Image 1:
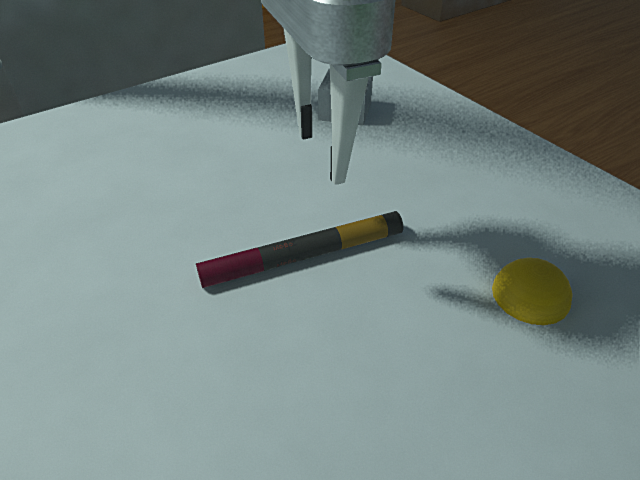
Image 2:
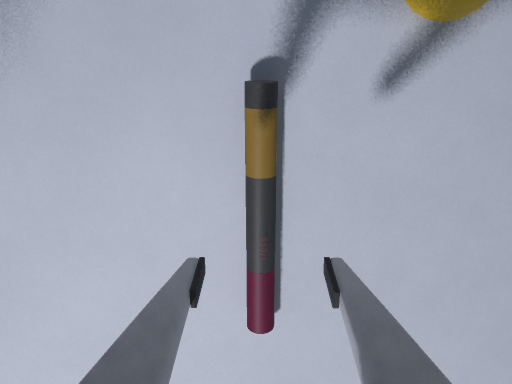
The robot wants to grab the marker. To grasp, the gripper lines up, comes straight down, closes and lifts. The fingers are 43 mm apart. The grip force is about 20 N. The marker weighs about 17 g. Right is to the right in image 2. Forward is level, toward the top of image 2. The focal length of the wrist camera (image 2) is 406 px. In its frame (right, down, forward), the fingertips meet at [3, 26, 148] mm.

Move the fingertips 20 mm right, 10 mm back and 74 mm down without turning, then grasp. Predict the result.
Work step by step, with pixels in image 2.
Open fingertips: [260, 210] and [340, 210]
Their height above the table: 3 mm
Way in: a finger hits the marker at [259, 225].
Answer: A finger hits the marker on the way in.

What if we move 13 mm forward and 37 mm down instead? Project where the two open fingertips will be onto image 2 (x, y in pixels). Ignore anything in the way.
[215, 194] and [313, 194]

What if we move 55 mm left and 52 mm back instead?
[76, 373] and [180, 374]
